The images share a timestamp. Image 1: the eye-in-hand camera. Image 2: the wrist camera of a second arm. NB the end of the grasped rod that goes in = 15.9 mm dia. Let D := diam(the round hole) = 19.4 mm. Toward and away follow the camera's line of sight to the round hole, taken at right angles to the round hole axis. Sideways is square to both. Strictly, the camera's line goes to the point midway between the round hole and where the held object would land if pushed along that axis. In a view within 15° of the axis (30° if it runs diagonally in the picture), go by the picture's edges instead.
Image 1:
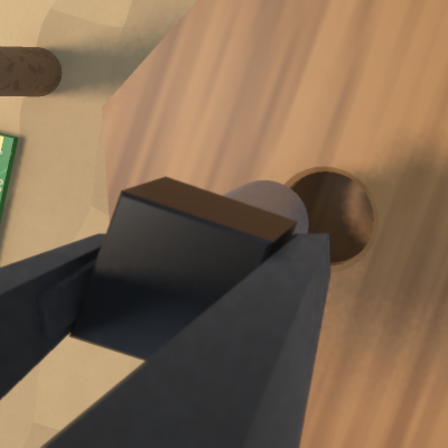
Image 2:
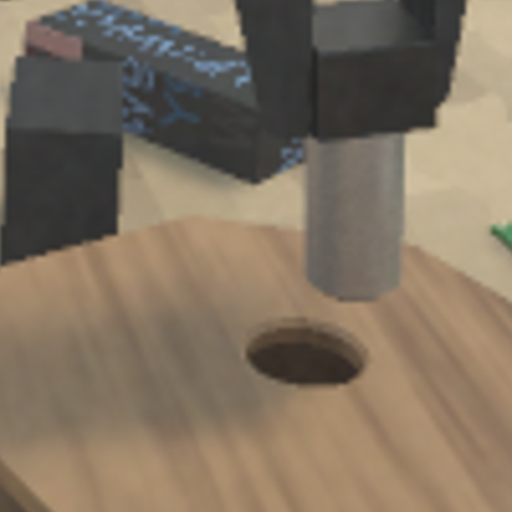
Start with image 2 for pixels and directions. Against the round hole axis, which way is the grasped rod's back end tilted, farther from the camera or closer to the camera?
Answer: closer
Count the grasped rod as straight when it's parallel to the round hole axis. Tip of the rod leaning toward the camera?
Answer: No
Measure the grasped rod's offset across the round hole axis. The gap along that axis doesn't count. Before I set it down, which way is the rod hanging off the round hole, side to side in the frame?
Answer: Right
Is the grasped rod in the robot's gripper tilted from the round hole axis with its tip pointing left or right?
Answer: right
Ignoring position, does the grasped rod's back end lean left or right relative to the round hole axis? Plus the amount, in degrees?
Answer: 4° left
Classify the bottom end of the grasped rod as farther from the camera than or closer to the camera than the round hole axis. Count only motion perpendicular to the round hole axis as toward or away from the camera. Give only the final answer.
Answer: farther
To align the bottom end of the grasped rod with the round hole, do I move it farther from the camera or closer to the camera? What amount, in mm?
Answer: 4 mm closer
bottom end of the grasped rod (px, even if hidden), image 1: (267, 221)
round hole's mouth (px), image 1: (324, 220)
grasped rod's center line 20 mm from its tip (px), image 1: (235, 244)
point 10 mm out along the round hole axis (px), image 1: (309, 229)
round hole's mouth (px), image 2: (304, 351)
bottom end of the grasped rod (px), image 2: (352, 283)
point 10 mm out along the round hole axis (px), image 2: (309, 297)
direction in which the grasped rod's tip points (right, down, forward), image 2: [0.04, 0.94, 0.33]
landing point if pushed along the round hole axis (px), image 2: (346, 346)
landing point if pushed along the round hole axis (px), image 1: (287, 210)
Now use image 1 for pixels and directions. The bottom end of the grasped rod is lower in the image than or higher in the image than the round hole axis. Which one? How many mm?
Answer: 5 mm higher
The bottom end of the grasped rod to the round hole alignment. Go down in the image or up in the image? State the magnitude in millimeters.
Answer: 5 mm down
